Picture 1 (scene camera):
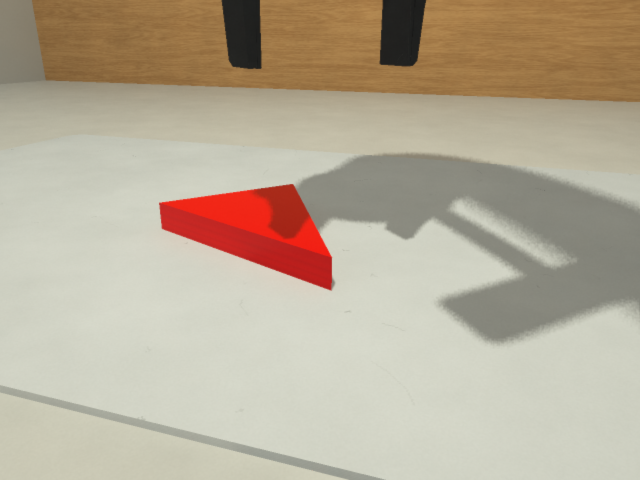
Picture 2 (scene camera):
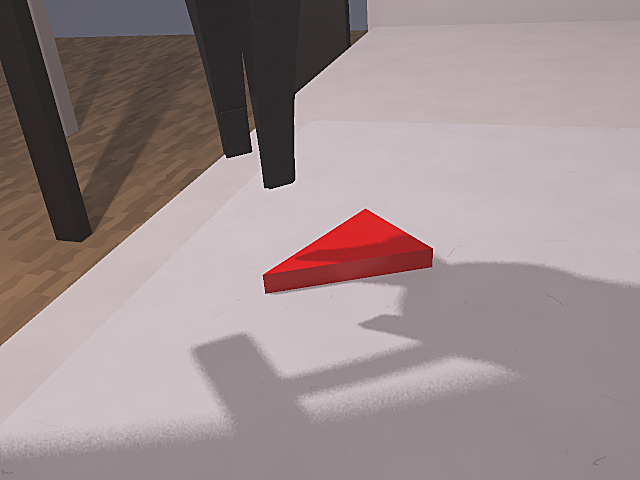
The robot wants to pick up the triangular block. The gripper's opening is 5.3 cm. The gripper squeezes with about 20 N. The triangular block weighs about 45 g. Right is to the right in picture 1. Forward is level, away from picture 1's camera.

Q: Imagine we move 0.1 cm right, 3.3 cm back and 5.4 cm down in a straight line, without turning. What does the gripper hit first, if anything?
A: Nothing
